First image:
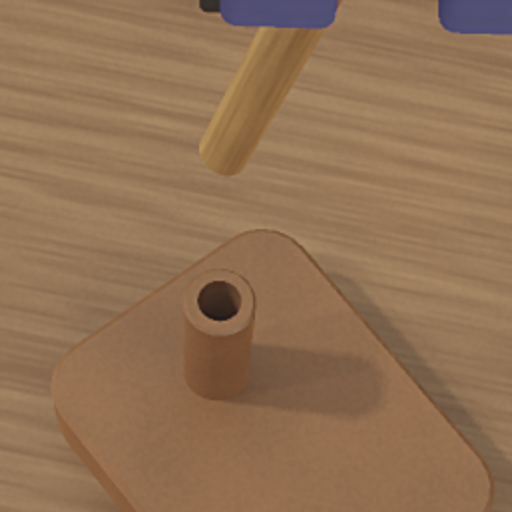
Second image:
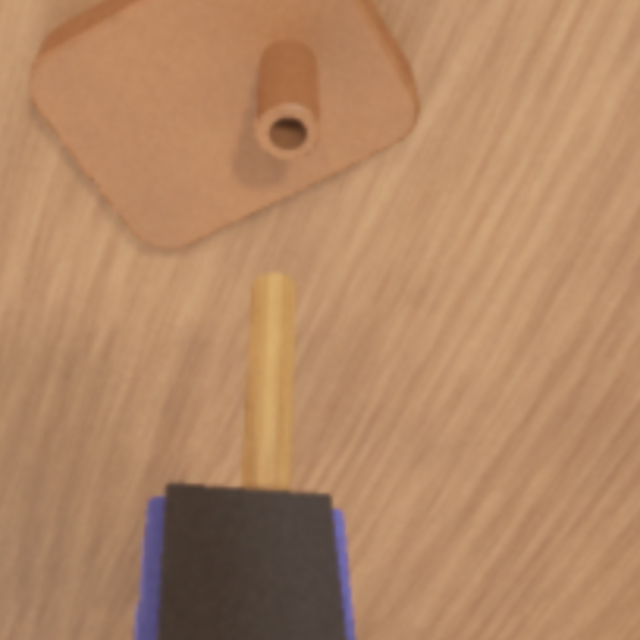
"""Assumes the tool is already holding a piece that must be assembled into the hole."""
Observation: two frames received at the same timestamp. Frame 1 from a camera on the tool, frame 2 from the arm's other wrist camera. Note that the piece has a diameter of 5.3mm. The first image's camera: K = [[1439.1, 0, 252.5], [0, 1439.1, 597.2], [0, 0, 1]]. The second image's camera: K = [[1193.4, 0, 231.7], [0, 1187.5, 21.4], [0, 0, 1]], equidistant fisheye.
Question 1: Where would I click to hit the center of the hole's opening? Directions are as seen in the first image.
(219, 300)
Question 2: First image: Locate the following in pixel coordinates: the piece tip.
(223, 153)
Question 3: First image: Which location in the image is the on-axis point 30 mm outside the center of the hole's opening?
(226, 177)
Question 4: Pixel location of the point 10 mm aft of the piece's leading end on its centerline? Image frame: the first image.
(253, 98)
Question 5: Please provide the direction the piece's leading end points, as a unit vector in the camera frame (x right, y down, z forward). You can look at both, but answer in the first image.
[-0.31, 0.25, 0.92]
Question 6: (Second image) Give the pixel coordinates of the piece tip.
(273, 286)
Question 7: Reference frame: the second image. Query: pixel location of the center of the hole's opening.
(288, 133)
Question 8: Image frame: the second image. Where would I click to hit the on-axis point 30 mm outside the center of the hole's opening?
(288, 253)
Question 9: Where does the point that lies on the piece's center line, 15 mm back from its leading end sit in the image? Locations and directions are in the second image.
(269, 392)
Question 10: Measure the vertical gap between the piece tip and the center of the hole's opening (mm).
38
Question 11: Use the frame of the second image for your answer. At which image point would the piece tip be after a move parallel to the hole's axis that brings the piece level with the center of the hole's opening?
(276, 129)
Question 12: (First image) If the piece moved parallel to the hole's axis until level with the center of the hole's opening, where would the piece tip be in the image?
(215, 313)
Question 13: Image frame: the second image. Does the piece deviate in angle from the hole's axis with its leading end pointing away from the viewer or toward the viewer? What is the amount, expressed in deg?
16 degrees toward
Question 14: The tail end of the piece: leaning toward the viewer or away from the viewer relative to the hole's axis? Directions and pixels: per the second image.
away
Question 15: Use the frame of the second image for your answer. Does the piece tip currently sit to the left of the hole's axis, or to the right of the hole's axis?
left
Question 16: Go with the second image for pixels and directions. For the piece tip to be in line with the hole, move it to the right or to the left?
right
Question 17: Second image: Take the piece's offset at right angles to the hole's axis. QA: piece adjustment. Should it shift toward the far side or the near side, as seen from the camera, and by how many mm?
Far side, 1 mm
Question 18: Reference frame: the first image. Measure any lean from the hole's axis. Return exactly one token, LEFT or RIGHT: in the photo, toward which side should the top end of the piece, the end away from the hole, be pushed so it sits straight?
LEFT
